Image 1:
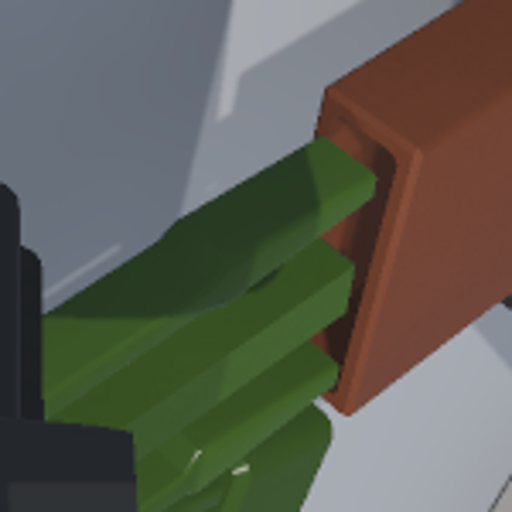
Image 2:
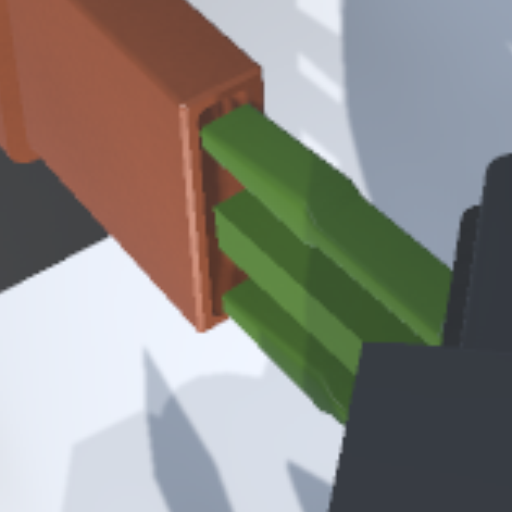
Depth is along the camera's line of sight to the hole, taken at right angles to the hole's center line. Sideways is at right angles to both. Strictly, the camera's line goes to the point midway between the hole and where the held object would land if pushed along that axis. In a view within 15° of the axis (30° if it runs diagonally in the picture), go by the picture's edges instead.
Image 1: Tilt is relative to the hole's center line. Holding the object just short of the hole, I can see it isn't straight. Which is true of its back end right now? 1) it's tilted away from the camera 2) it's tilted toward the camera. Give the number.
1
